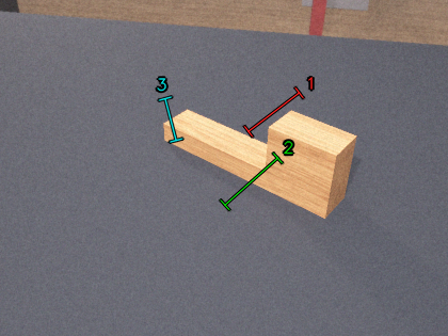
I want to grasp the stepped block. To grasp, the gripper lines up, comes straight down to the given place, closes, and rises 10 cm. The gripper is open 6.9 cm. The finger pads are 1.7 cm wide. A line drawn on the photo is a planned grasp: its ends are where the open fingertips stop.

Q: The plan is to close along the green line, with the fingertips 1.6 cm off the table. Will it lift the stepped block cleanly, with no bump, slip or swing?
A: No.
